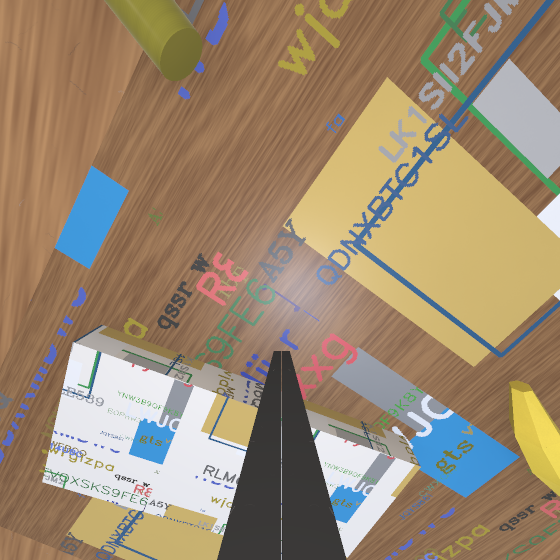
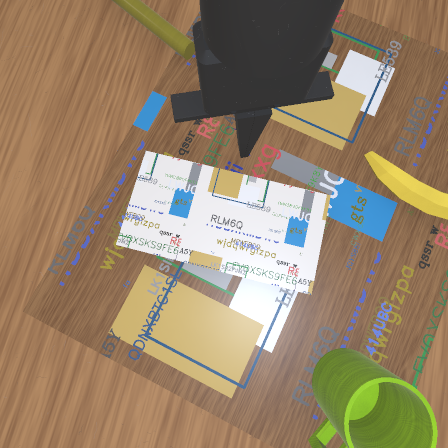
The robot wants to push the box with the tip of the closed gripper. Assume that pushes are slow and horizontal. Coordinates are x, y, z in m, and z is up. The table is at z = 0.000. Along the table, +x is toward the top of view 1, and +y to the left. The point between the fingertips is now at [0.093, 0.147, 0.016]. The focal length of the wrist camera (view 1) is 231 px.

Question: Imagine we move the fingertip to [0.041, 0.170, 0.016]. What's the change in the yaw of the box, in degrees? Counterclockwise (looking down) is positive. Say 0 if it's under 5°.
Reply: 0
